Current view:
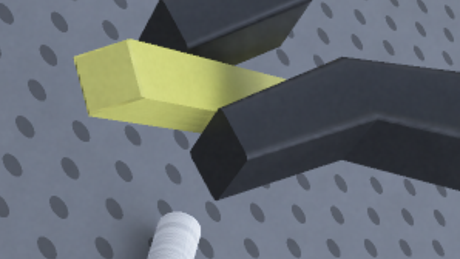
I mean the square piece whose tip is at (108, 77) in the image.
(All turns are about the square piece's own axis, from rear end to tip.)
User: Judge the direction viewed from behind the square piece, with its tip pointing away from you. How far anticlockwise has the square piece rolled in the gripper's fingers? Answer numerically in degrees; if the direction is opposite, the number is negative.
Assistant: 13
